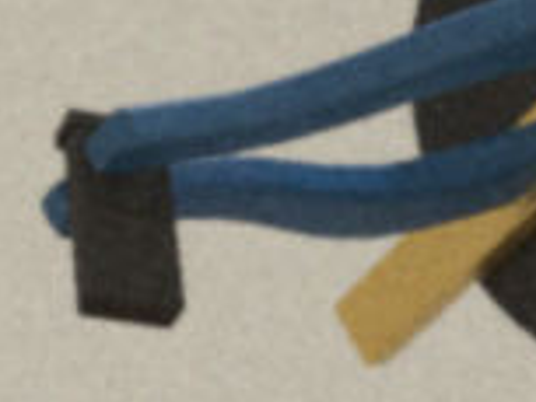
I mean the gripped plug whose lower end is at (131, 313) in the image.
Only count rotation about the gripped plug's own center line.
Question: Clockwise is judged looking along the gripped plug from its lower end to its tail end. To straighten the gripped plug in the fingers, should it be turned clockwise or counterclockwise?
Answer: clockwise
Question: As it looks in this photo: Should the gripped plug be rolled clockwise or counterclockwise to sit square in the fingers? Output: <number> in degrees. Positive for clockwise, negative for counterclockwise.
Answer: +7.2
